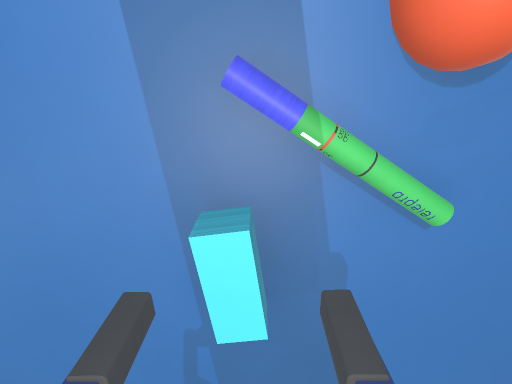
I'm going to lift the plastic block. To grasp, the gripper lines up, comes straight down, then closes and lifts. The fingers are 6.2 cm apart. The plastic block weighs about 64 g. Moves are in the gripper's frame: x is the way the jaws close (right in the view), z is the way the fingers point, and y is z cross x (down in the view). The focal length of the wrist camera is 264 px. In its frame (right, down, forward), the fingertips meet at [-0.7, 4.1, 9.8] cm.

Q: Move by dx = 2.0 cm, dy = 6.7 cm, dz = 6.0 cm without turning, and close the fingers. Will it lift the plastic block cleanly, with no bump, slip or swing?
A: No.

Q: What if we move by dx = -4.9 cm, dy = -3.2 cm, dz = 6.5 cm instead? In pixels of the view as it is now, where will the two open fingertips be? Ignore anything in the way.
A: [101, 172] and [211, 169]

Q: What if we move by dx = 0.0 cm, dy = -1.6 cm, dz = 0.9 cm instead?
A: [155, 253] and [318, 251]

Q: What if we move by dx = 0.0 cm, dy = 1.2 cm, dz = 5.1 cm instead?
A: [190, 251] and [299, 249]
